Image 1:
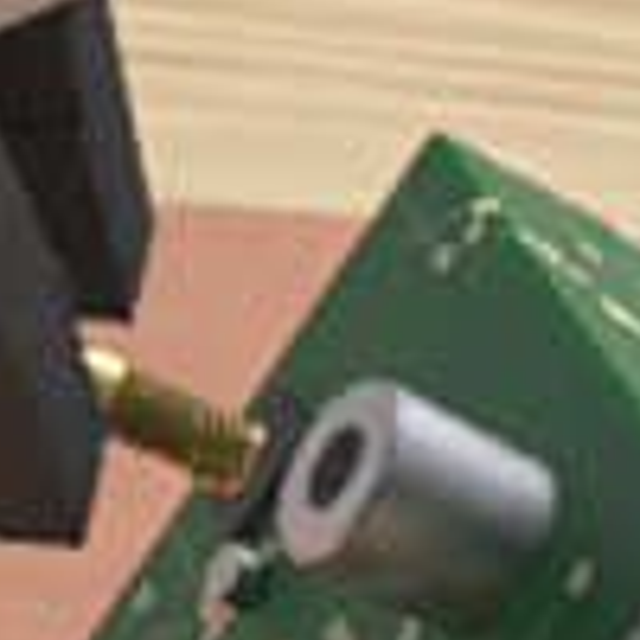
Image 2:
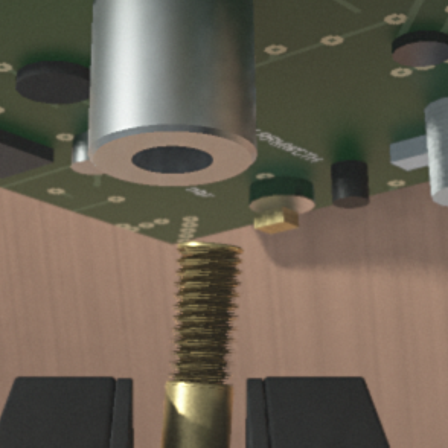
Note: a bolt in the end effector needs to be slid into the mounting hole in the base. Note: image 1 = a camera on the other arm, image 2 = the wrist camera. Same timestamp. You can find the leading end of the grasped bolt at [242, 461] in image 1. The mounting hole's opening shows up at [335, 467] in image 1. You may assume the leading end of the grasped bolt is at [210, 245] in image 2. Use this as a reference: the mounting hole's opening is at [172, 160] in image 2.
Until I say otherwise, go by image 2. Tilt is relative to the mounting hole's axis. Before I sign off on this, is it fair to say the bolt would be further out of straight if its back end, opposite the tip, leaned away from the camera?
Yes

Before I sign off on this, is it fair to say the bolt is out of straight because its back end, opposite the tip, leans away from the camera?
Yes

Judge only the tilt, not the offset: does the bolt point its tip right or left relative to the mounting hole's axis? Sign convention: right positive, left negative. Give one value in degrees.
5

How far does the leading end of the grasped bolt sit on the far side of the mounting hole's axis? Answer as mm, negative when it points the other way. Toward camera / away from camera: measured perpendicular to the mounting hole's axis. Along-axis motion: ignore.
0.1
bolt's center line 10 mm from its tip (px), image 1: [100, 392]
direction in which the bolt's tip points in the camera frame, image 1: [0.89, 0.44, 0.10]
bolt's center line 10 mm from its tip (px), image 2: [199, 388]
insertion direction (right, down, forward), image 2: [0.00, -0.90, 0.44]
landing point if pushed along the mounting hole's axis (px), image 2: [210, 160]
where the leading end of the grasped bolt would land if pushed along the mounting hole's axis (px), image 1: [327, 505]
